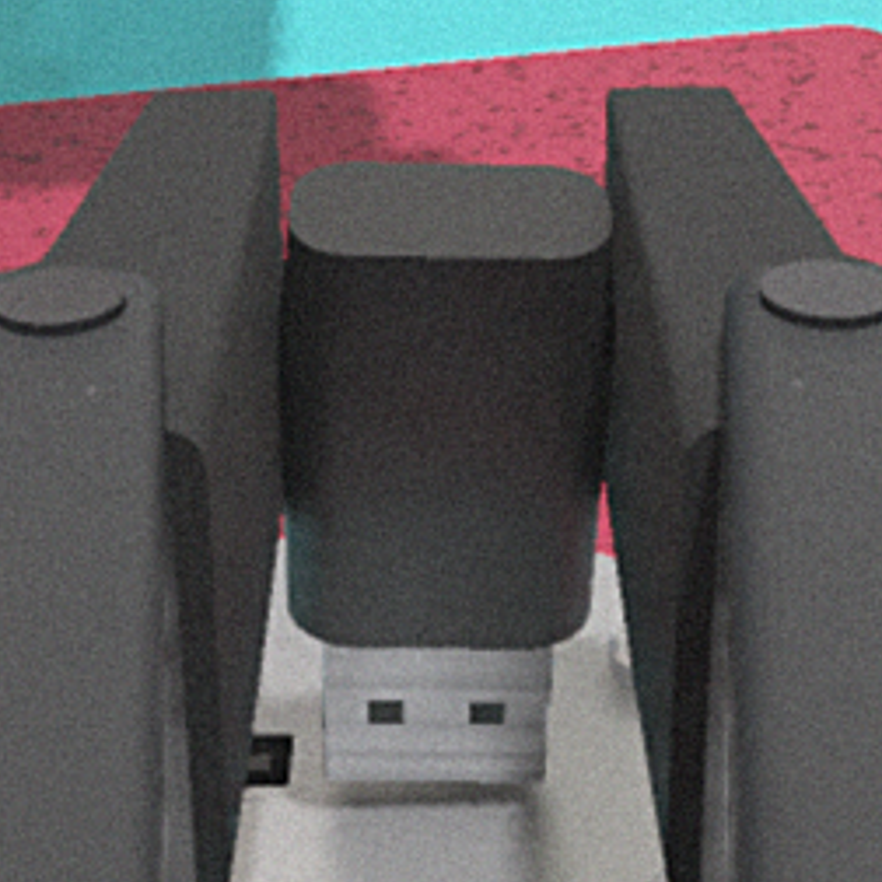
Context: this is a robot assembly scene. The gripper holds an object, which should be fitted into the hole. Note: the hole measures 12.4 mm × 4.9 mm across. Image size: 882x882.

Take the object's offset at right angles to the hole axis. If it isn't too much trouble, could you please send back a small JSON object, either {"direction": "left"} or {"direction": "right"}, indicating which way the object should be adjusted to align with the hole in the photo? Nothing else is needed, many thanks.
{"direction": "left"}
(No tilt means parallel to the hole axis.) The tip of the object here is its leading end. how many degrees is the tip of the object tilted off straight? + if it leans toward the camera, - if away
-13°
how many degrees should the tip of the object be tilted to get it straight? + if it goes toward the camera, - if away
+13°
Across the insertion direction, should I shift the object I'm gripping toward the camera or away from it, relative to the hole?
I should shift it away from the camera.
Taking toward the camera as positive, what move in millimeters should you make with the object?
-3.4 mm
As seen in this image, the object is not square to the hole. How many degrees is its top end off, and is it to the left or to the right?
2 degrees, to the right
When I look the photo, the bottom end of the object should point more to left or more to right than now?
right
